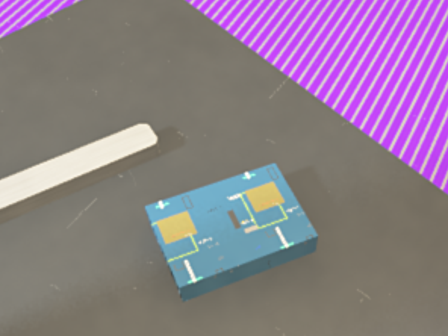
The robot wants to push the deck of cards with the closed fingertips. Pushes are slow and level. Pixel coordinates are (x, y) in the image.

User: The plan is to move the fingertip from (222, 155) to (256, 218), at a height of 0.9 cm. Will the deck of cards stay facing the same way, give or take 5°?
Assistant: No
